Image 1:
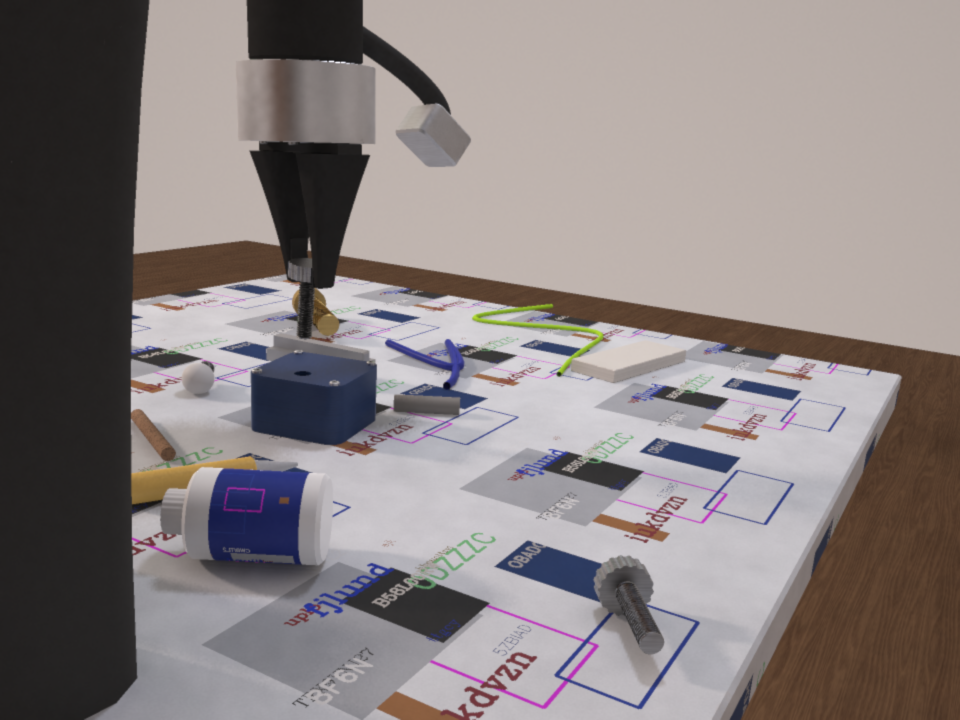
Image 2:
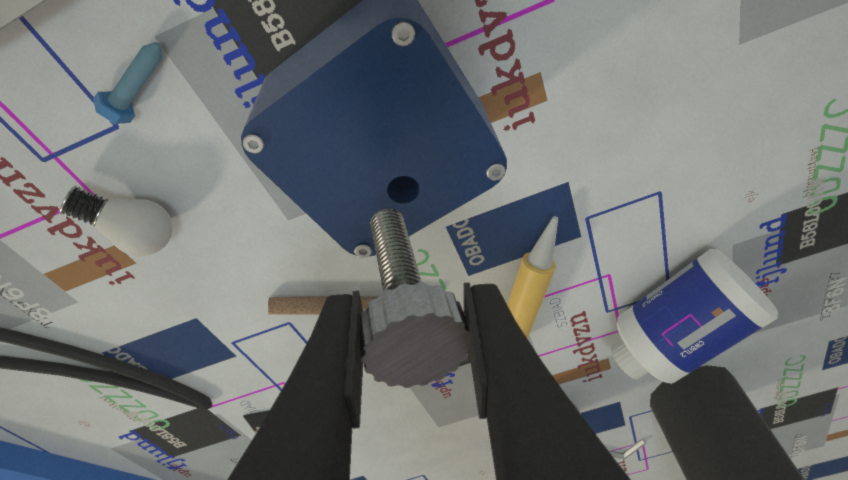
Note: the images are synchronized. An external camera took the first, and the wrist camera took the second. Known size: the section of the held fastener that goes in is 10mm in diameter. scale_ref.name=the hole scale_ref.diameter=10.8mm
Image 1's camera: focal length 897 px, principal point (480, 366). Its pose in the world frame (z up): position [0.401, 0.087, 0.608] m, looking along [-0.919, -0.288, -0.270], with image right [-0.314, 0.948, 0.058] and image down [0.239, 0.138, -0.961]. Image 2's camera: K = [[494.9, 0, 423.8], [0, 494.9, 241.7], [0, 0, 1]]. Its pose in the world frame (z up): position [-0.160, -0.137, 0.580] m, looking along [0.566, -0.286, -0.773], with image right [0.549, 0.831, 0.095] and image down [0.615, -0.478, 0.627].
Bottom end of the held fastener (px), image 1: (304, 336)
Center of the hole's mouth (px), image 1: (302, 373)
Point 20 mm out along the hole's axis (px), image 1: (302, 342)
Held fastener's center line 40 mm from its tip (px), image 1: (307, 275)
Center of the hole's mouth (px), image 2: (403, 190)
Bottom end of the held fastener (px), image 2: (387, 221)
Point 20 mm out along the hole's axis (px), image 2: (407, 226)
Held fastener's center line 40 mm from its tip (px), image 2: (411, 324)
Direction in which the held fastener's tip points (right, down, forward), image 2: [-0.19, -0.61, 0.77]
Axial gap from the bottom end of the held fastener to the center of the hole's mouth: 2.20 cm
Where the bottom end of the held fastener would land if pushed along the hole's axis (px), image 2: (384, 180)
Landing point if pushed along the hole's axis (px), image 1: (303, 370)

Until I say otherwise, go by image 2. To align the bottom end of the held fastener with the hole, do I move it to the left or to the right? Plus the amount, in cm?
Right, 0.58 cm

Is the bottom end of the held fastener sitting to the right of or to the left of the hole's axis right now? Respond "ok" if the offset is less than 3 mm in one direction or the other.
Left

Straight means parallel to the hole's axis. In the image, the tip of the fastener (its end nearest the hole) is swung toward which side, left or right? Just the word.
left

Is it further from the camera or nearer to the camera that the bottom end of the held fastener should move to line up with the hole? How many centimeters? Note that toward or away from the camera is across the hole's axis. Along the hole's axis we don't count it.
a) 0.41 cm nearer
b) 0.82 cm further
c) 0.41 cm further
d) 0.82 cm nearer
c

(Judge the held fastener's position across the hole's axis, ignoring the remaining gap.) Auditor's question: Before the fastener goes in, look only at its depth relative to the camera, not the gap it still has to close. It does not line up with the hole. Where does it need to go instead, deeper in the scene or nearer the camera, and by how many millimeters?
Deeper in the scene, 4.1 mm

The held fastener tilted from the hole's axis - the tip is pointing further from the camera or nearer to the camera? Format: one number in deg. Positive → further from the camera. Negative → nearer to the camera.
0.3

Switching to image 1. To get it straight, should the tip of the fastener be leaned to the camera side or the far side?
Lean it 4.9° to the camera side.
